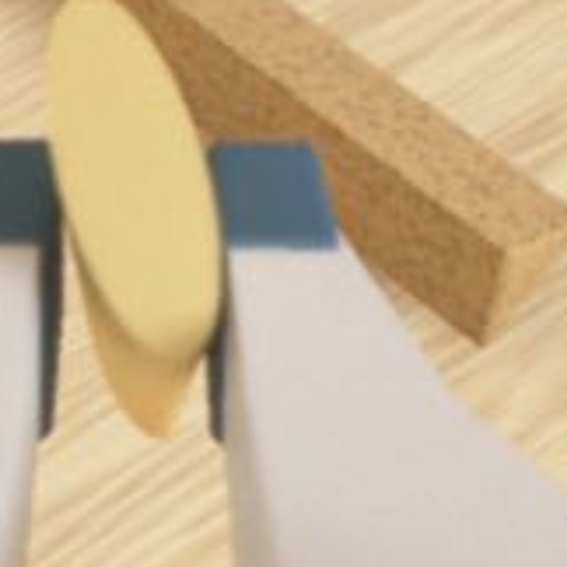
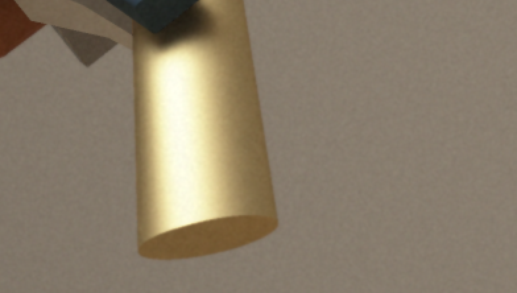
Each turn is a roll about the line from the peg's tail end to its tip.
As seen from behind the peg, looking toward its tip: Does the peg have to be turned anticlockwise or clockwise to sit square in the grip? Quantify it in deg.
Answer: Clockwise, 16.4 degrees
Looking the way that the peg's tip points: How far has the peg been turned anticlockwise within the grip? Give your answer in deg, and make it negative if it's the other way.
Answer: 16.4
